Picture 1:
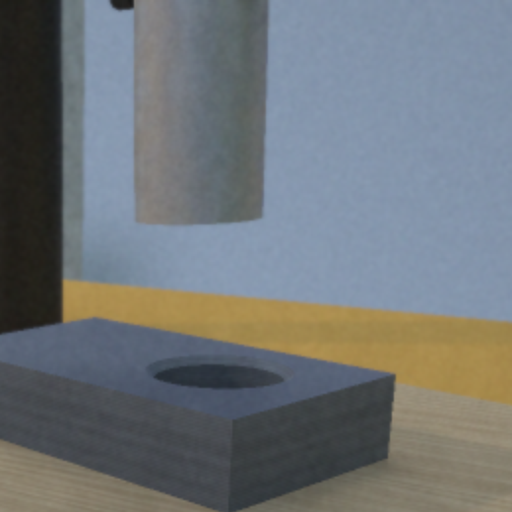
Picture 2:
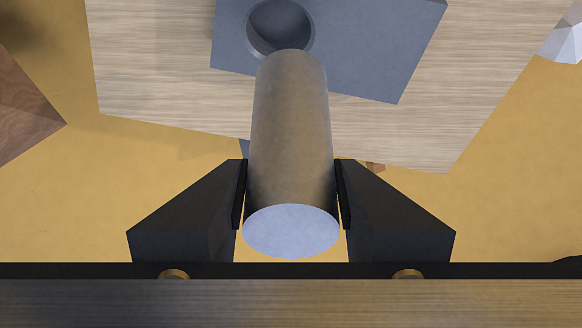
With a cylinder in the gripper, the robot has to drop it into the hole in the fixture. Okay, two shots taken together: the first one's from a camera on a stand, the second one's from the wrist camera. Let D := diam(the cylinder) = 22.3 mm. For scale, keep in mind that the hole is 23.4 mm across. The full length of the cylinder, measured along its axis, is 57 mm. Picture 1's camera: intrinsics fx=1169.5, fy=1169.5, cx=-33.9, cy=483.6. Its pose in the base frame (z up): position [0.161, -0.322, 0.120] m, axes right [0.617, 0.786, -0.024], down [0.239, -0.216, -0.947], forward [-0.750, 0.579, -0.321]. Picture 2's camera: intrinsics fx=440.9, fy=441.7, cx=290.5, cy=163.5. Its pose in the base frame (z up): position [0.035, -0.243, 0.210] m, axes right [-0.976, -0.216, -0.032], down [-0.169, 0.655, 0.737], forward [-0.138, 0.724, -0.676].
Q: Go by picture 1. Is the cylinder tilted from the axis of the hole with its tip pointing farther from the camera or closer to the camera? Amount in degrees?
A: closer, 0.9°
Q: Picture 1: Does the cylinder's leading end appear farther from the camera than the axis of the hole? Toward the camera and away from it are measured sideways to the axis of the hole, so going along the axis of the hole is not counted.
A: yes
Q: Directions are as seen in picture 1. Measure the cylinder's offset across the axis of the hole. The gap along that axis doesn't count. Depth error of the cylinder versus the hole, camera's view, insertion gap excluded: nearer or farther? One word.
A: farther
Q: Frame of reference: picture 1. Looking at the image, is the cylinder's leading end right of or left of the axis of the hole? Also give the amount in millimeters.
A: left, 4.8 mm
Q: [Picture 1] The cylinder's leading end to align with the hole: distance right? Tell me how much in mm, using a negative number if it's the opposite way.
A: 4.8
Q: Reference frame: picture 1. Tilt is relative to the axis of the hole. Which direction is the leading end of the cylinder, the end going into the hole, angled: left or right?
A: right
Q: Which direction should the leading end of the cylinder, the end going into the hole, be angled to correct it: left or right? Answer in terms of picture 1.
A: left
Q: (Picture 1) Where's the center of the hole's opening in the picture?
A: x=218, y=370
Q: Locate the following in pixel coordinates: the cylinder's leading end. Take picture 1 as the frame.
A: x=198, y=218
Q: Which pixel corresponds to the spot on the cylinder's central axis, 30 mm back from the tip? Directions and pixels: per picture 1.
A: x=200, y=37
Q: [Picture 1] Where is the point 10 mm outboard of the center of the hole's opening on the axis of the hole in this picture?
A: x=221, y=316
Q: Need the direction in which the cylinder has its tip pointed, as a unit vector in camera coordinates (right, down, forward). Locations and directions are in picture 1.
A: [0.05, 0.95, 0.30]
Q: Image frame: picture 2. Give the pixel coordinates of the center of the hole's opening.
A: x=278, y=33
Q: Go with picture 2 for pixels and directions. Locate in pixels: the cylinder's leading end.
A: x=291, y=79
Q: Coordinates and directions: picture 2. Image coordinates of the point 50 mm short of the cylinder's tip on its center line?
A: x=291, y=206
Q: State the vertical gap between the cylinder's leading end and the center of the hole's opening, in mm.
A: 26.8 mm
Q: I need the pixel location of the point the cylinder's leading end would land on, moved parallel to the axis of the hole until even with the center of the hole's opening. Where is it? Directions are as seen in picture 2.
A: x=293, y=33
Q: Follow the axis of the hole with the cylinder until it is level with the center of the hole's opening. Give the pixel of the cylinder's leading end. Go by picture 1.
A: x=192, y=367
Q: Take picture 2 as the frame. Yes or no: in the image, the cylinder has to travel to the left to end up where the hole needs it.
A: Yes
